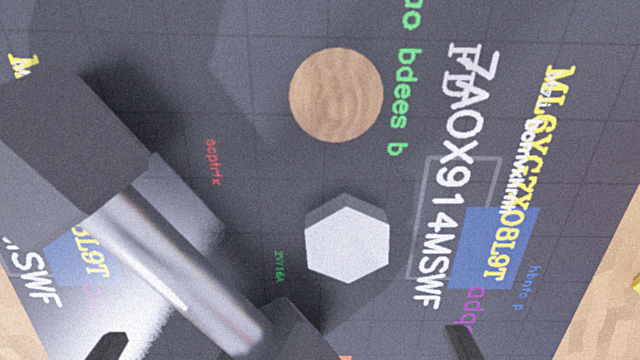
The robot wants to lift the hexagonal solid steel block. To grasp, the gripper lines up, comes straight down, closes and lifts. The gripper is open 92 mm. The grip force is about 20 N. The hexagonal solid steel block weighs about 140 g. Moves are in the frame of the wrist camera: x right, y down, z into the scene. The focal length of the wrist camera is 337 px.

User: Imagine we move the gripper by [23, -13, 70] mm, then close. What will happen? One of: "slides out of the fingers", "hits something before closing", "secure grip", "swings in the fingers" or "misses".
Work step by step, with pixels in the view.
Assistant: Open fingertips: [254, 243] and [437, 240]
Their height above the table: 7 mm
Way in: clear.
The fingers overlap it by 6 mm from their tips.
Width at the pads: 39 mm
Once gripped, the pads press on it head-on.
Weight: about 140 g
Center of mass: [346, 239], 2 mm horizontally from the middle of where it's gripped
The pads can hold that.
Answer: secure grip
